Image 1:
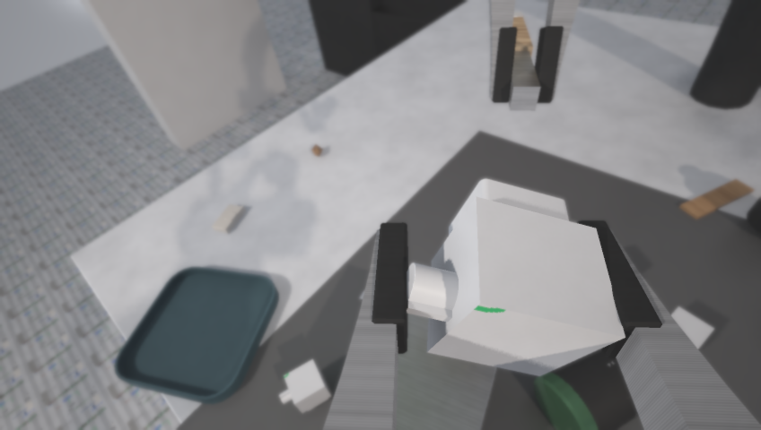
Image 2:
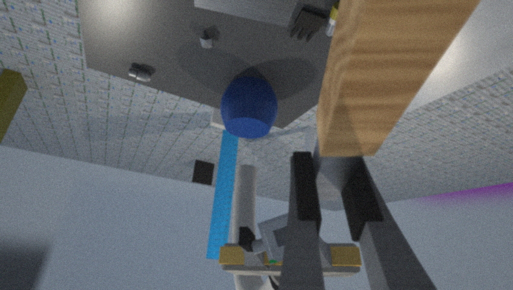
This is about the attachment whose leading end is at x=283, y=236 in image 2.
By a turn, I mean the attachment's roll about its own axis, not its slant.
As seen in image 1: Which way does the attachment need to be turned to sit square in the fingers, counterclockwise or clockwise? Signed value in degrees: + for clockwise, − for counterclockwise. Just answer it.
-18
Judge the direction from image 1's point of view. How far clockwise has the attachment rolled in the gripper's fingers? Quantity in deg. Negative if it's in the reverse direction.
+18
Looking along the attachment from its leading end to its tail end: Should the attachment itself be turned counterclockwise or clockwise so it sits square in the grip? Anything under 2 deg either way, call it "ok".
Clockwise
